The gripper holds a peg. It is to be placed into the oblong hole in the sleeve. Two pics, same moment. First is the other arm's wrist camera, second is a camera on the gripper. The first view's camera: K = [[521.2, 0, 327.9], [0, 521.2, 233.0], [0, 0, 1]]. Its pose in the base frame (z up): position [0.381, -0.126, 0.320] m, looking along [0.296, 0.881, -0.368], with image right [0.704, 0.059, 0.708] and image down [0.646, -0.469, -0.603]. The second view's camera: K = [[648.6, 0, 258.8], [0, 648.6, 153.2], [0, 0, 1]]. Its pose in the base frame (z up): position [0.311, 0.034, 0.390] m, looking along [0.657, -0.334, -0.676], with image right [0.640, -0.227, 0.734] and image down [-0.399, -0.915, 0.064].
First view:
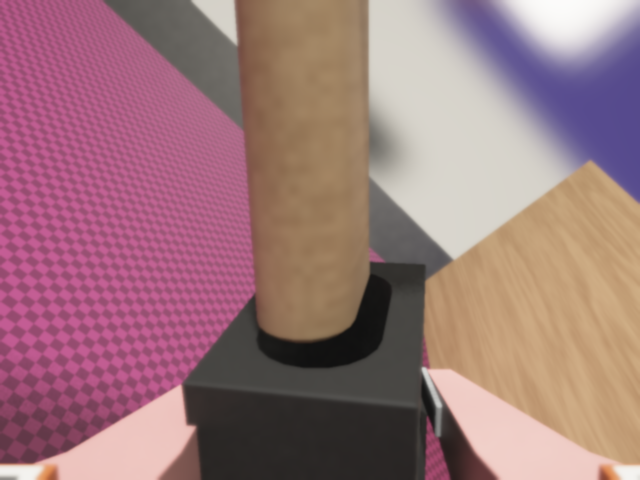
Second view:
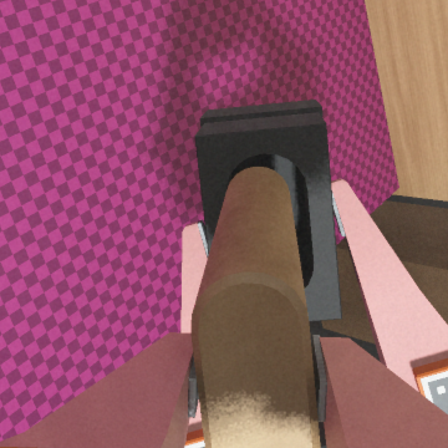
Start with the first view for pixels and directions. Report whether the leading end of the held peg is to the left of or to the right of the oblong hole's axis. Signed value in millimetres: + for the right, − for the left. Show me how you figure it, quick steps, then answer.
Tip at [319, 298], oblong hole at [330, 309]
Gap along the axis ≈ 2.2 mm
Pushed straight in, it lands at [319, 308]
Its miss has a component of 11.3 px to the left
Scale that way ≈ 5.17 px/mm
Offset = 11.3 / 5.17 = 2.2 mm
So: -2.2
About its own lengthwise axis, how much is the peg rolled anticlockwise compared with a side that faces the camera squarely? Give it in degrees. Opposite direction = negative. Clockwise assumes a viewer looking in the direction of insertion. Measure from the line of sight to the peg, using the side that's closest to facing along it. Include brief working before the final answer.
Across its tip, its midline runs from [282, 296] to [356, 300]
Square to the camera, that would run from [281, 299] to [356, 296]
So it's rolled about 13° clockwise
So: -13
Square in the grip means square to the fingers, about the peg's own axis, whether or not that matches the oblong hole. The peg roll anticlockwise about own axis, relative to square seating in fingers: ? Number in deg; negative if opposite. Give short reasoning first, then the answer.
Across its tip, its midline runs from [282, 296] to [356, 300]
Square in the fingers, that would run from [284, 294] to [355, 302]
So it's rolled about 7° anticlockwise
So: +7
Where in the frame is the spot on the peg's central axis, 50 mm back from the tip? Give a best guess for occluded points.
[309, 18]
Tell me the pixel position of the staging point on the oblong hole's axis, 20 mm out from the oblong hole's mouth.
[328, 209]
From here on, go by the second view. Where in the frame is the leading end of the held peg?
[261, 232]
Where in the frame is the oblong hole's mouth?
[270, 229]
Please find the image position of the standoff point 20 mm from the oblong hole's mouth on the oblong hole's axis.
[270, 253]
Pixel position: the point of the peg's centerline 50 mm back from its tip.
[259, 307]
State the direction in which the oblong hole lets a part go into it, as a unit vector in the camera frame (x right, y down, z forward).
[0.01, -0.17, 0.99]
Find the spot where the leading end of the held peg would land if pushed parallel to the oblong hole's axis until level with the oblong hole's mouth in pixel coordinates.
[261, 230]
